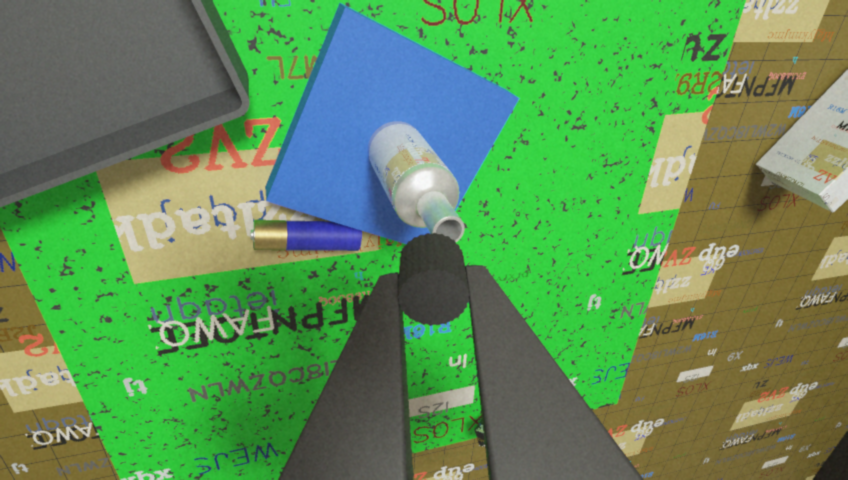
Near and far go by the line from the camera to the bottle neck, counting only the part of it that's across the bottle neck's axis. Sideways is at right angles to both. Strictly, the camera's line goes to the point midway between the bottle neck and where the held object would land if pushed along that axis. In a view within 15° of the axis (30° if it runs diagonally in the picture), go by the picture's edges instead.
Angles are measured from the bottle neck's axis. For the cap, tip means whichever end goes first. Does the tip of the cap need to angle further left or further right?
Further left
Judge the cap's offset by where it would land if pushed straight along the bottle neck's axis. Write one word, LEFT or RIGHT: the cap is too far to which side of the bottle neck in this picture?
LEFT
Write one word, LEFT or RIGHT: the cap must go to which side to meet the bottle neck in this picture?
RIGHT
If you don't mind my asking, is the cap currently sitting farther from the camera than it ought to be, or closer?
closer
